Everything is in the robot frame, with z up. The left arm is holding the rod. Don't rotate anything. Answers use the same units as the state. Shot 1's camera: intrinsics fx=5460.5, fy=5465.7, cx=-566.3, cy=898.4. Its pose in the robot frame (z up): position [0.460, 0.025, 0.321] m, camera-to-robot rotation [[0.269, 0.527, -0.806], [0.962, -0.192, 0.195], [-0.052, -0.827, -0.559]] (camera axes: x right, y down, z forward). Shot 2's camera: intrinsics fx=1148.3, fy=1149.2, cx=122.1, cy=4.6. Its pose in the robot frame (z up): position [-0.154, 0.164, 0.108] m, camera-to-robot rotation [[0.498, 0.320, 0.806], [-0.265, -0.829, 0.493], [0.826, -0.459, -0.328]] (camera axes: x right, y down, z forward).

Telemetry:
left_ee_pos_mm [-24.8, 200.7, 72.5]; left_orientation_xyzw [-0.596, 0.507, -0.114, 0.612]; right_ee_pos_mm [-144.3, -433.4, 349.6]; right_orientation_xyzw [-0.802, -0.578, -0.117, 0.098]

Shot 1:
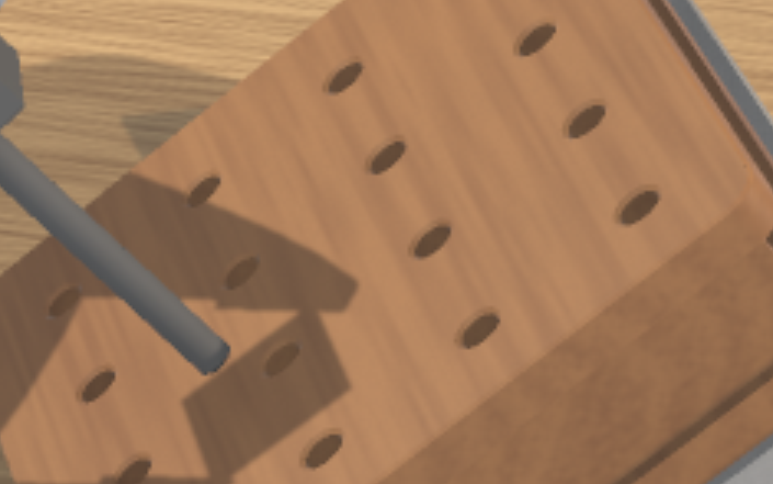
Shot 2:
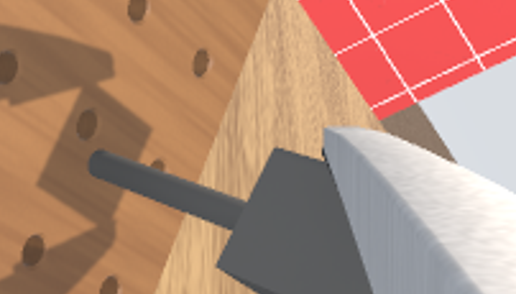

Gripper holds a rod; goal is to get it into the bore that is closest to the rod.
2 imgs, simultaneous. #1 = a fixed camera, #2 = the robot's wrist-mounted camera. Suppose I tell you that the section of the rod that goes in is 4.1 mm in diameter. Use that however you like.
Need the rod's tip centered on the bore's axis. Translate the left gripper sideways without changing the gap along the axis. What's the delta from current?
[0.6, 3.9, 3.2]

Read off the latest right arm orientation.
[-0.802, -0.578, -0.117, 0.098]
